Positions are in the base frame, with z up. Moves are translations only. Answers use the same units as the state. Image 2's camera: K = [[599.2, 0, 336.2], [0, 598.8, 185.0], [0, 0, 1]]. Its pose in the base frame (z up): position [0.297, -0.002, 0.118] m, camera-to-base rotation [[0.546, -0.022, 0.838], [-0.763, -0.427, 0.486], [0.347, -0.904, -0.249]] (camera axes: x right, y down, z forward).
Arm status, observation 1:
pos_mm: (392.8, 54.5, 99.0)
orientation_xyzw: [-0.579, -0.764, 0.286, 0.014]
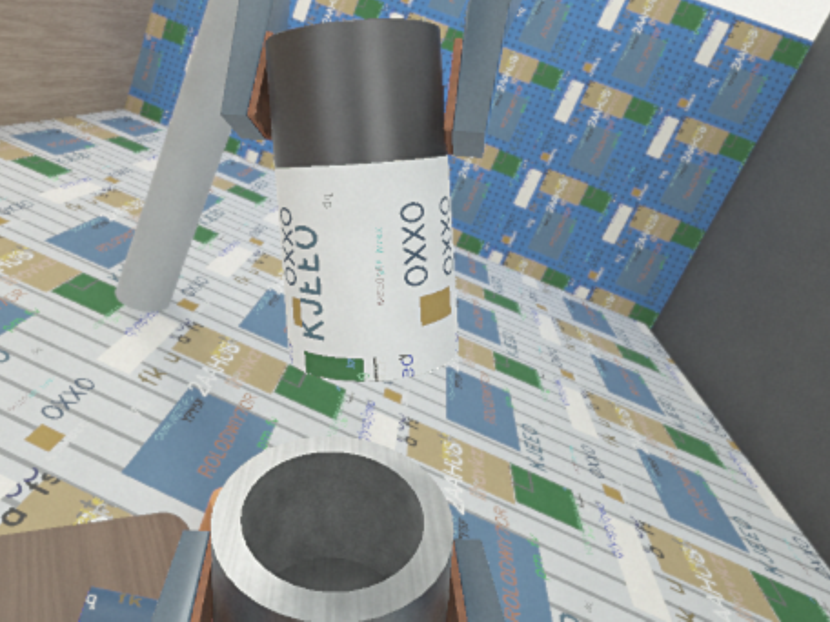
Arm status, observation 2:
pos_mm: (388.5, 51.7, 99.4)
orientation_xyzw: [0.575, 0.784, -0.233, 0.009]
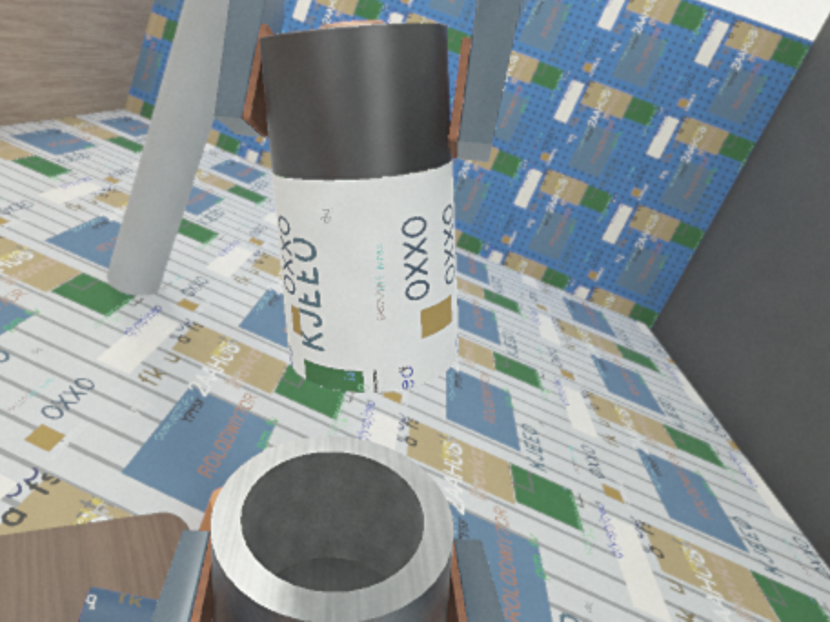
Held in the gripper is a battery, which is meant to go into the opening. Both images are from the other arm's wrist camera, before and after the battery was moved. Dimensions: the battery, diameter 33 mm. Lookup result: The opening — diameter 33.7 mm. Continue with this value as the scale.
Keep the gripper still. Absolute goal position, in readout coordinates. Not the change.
(388.5, 51.7, 99.4)
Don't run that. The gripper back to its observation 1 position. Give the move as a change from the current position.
(4.3, 2.8, -0.4)
